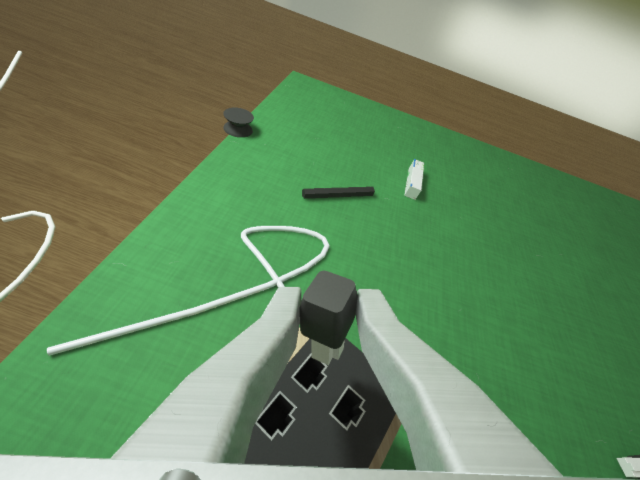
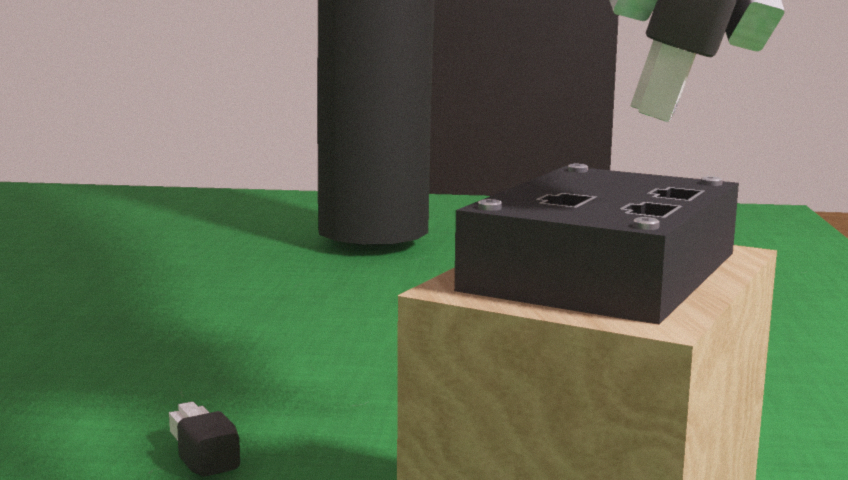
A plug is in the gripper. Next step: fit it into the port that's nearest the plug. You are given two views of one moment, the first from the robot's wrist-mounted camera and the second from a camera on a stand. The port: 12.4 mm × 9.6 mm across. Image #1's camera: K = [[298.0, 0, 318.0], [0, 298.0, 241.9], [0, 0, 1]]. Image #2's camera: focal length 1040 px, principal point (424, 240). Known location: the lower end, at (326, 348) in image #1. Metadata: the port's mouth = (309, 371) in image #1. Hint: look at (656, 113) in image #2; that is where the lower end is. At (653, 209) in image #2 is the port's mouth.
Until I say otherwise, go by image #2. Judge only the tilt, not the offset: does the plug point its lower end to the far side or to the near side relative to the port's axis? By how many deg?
4 deg to the far side

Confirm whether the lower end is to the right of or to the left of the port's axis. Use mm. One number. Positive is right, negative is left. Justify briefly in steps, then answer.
Lower end at (656, 113), port at (653, 209)
Gap along the axis ≈ 21.2 mm
Pushed straight in, it lands at (650, 211)
Its miss has a component of 3.6 px left
Scale that way ≈ 4.74 px/mm
Offset = 3.6 / 4.74 = 0.8 mm
Answer: -0.8

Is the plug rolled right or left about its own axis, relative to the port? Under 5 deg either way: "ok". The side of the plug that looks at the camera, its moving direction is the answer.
right

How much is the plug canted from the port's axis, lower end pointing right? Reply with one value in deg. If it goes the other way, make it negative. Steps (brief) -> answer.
Lower end at (656, 113)
20 mm back along its center line: (689, 20)
If it were straight, that would be at (662, 15)
The difference has a component of 27.6 px right
At about 5.03 px/mm, that's 27.6 / 5.03 = 5.5 mm
Its top leans asin(5.5 / 20) = 16° that way, so its lower end points left
Answer: -16

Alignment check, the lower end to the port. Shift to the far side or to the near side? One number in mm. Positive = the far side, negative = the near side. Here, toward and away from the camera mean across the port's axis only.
2.6

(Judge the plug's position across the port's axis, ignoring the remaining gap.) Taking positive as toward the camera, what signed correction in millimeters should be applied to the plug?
-2.6 mm
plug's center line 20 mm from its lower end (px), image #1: (328, 314)
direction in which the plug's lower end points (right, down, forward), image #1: [-0.01, 0.77, 0.64]
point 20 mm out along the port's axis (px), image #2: (659, 117)
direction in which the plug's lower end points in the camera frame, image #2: [-0.26, 0.90, 0.36]
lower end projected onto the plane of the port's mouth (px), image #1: (313, 366)
